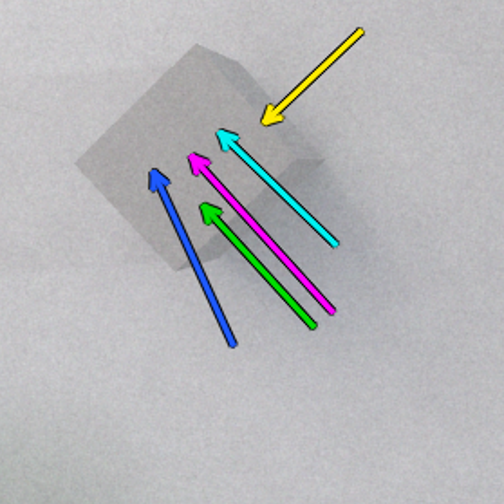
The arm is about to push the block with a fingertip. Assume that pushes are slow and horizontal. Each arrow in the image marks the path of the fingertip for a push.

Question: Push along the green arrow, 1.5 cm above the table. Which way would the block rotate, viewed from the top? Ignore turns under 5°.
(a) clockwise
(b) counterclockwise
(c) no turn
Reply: a
